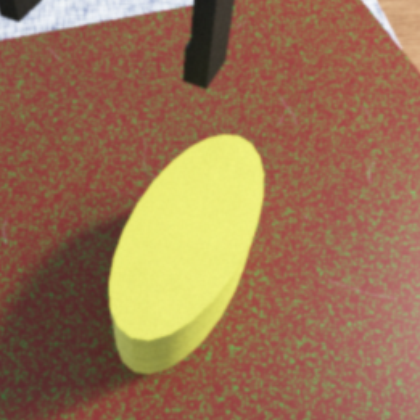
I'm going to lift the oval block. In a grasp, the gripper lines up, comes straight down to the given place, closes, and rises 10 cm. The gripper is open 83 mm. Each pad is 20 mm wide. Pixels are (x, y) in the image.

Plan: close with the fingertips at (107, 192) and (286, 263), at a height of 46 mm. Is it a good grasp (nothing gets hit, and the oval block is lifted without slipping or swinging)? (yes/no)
no
